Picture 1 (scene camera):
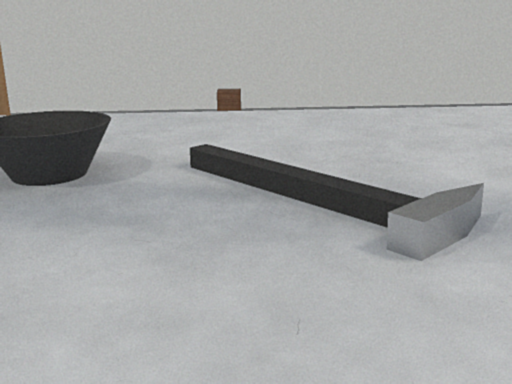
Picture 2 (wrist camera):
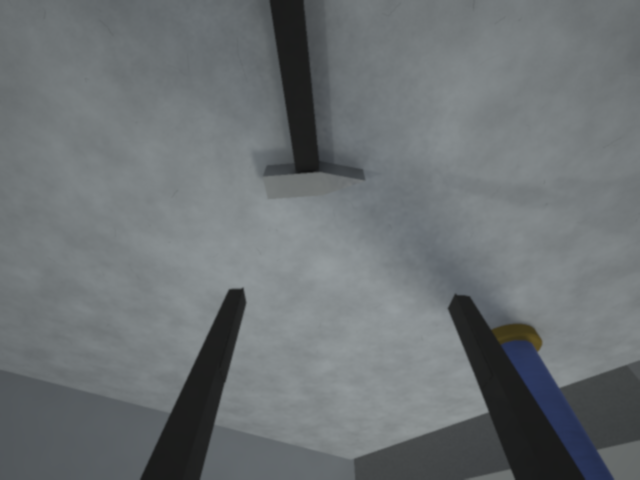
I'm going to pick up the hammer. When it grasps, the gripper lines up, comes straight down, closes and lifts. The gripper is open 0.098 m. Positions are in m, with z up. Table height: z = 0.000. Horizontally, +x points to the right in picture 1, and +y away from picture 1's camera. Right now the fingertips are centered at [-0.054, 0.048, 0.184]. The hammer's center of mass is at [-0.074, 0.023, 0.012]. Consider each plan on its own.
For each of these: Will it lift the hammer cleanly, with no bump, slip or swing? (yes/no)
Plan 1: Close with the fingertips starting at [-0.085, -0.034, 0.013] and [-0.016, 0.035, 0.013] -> no
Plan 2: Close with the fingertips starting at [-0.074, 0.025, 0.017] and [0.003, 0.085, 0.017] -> no
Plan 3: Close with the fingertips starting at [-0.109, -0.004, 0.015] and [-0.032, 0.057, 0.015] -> yes
